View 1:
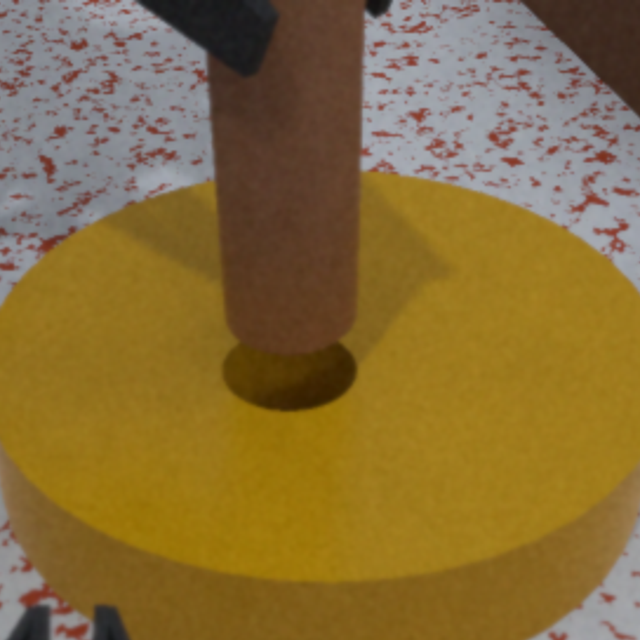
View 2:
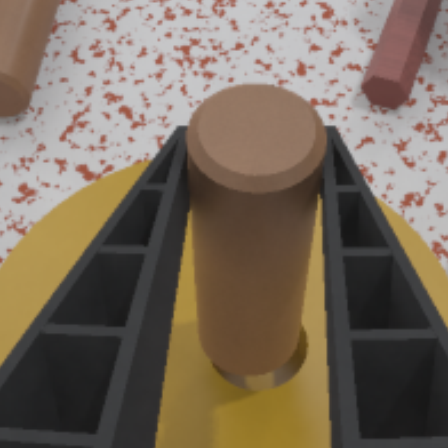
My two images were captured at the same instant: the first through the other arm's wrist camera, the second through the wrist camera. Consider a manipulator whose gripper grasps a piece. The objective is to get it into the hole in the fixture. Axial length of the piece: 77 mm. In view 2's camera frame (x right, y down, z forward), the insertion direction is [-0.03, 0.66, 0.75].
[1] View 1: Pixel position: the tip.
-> (291,320)

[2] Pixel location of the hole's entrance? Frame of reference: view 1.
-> (289,368)

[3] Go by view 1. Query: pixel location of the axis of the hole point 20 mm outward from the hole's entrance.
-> (290,275)

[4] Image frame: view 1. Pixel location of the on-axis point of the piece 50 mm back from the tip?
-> (284,56)

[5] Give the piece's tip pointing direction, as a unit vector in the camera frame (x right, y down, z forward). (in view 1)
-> [0.09, 0.68, 0.73]

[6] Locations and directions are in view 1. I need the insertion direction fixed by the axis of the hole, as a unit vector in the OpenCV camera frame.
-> [0.06, 0.72, 0.70]

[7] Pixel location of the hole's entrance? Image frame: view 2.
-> (257,344)

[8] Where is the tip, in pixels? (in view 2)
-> (248,334)

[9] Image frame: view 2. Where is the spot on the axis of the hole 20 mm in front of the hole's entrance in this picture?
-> (254,308)

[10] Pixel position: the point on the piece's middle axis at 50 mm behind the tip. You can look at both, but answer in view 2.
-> (253,218)

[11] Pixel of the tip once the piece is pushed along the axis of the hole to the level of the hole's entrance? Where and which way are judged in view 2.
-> (250,349)

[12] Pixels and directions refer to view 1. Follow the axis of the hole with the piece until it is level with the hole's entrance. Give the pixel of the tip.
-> (290,361)

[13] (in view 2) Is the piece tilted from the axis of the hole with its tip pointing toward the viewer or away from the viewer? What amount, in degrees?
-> Toward, 1 degree

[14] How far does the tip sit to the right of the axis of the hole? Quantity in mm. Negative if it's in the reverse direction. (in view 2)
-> -2

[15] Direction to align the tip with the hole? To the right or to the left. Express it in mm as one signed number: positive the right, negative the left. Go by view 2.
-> 2

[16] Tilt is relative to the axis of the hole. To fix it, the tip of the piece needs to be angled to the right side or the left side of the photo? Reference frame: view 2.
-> It needs to be angled to the right side.

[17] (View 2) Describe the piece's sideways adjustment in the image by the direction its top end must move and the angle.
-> Left, 3°

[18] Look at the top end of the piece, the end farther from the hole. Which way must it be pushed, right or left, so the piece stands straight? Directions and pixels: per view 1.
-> Right

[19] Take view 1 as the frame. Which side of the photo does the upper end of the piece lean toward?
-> The left.

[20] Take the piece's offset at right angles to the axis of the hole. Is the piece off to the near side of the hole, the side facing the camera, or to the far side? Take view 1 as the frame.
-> far

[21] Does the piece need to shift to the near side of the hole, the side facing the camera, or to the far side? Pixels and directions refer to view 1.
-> near
